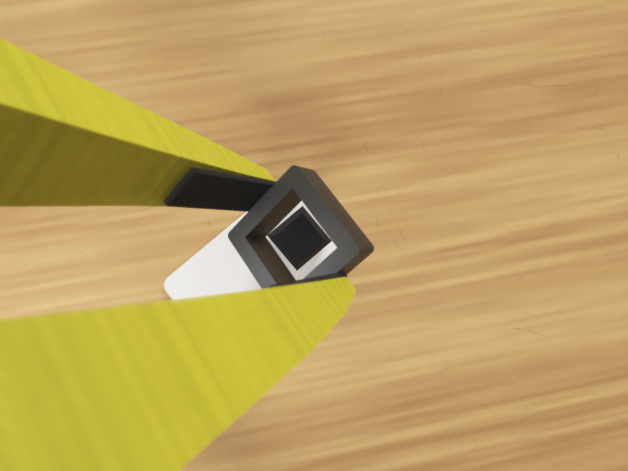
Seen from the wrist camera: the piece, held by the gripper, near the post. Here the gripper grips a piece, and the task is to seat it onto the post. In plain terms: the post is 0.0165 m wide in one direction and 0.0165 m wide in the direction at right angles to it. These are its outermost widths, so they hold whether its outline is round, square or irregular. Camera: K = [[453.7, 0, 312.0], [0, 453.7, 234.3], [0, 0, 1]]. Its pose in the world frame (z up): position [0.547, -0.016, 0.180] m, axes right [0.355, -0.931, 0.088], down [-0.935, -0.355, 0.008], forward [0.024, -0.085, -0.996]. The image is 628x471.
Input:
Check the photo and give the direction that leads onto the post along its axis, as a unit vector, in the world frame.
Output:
[0.00, 0.00, -1.00]
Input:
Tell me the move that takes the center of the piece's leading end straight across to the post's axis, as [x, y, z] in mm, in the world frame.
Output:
[0.3, 0.2, 0.0]
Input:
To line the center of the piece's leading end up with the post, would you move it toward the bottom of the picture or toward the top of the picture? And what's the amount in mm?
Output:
0.3 mm up
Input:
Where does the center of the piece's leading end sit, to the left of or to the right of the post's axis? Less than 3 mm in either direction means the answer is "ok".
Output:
ok
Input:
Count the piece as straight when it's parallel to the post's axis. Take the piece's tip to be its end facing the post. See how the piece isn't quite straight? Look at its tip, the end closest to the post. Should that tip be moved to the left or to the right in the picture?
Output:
Left
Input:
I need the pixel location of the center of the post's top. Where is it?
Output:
(300, 238)
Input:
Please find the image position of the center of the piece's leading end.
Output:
(307, 241)
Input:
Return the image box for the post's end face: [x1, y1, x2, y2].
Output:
[274, 213, 325, 263]
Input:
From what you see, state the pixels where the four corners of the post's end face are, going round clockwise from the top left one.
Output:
(274, 236), (302, 213), (325, 240), (297, 263)
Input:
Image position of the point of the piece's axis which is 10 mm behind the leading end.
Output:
(288, 242)
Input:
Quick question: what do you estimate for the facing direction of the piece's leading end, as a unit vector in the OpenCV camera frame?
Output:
[0.48, -0.01, 0.88]
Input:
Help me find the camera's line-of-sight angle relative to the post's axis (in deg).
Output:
4
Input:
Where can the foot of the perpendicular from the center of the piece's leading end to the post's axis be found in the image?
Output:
(307, 240)
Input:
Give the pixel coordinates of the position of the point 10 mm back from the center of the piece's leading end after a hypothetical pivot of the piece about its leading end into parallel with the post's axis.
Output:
(310, 242)
